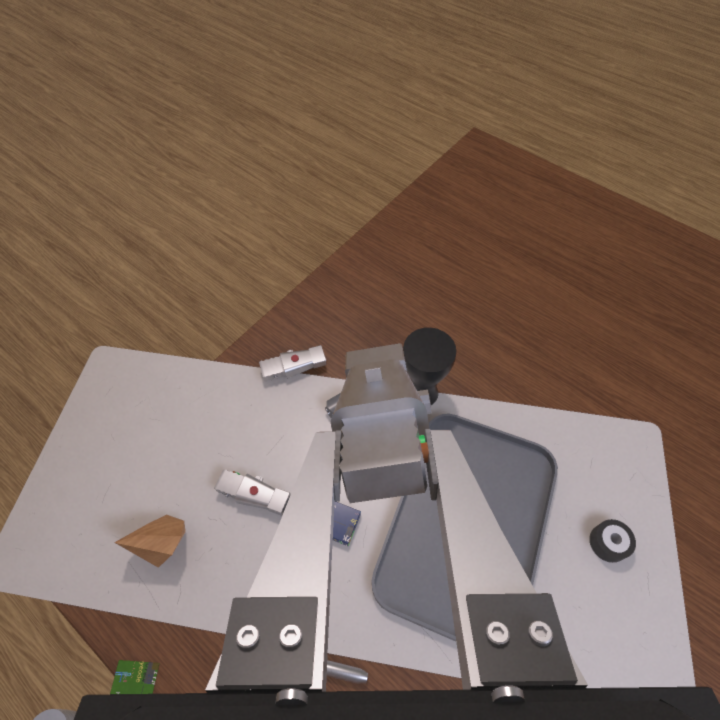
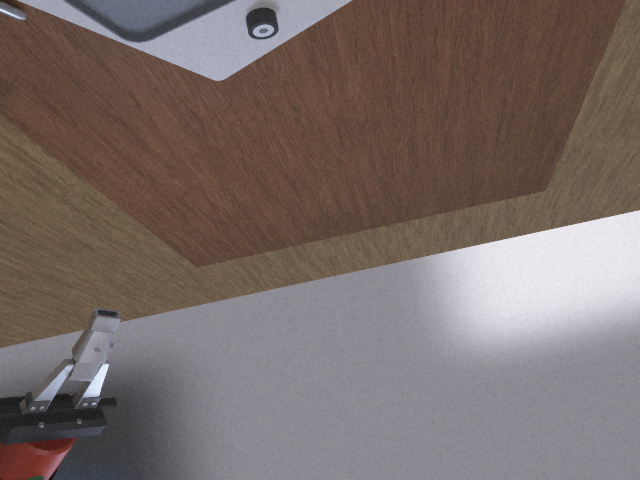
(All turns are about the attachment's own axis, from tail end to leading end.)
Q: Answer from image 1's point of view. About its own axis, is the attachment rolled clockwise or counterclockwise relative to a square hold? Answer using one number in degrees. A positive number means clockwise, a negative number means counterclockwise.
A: -9

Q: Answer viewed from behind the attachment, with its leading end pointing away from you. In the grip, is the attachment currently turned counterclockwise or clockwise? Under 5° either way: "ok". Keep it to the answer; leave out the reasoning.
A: Counterclockwise

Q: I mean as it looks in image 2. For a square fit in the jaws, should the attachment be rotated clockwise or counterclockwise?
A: Counterclockwise
